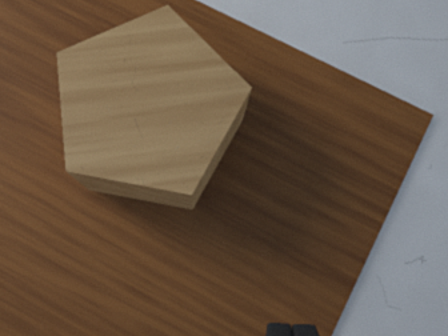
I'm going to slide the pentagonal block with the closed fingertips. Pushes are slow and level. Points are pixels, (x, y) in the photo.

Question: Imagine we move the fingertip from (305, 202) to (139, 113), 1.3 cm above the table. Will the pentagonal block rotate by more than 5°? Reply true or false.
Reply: false
